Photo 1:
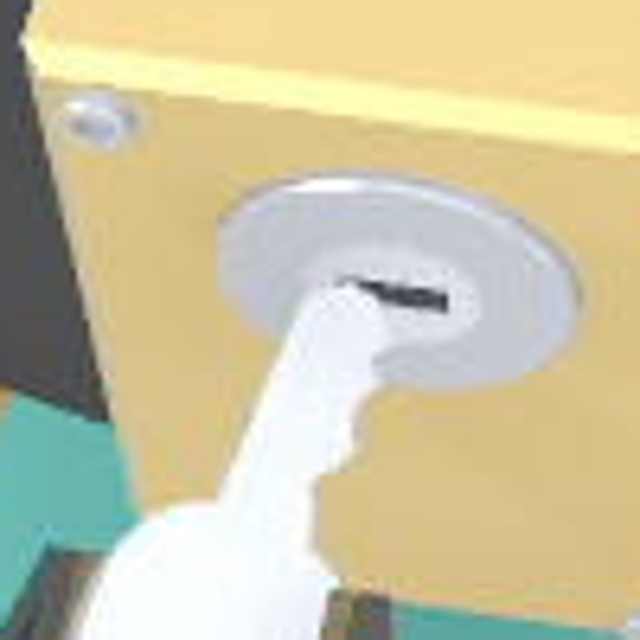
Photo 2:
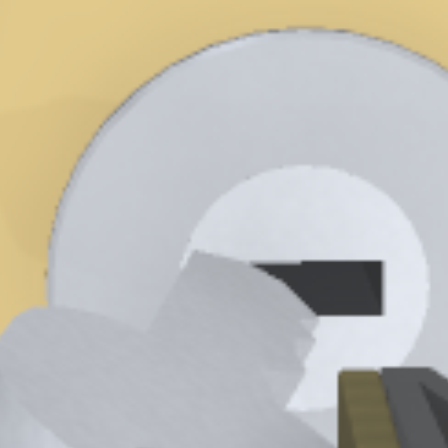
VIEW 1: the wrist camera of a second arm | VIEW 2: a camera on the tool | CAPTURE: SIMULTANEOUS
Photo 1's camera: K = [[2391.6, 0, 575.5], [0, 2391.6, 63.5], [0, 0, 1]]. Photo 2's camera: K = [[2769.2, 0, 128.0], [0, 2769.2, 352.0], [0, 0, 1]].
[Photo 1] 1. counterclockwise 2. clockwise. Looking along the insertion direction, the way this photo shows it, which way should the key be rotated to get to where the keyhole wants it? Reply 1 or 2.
1
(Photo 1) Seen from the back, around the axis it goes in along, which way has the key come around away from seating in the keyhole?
Clockwise
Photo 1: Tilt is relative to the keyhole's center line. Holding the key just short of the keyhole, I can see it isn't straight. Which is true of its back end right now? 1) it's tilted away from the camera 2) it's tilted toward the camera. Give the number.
1
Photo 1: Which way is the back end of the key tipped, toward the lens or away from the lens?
Away from the lens
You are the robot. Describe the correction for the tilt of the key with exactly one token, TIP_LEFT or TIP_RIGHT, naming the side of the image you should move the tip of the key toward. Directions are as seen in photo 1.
TIP_LEFT
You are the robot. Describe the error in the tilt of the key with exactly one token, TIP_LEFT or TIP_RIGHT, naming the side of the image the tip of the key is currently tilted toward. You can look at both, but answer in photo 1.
TIP_RIGHT
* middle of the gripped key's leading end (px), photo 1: [356, 294]
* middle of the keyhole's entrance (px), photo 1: [392, 294]
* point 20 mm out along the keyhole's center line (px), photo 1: [344, 518]
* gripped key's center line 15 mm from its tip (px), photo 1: [289, 458]
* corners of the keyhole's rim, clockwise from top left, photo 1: [335, 276], [448, 291], [448, 313], [336, 298]
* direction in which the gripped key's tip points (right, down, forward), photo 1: [0.29, -0.79, 0.55]
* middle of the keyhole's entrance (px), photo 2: [303, 289]
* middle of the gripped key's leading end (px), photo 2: [255, 291]
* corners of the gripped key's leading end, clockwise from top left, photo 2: [246, 261], [284, 283], [263, 320], [225, 299]
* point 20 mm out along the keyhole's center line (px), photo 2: [325, 366]
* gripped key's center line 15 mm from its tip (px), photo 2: [220, 365]
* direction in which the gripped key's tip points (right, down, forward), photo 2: [0.16, -0.28, 0.95]
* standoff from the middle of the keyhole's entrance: 0.4 mm
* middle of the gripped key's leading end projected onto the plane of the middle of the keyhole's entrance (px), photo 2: [254, 289]
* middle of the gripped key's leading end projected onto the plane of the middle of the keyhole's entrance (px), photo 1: [357, 290]
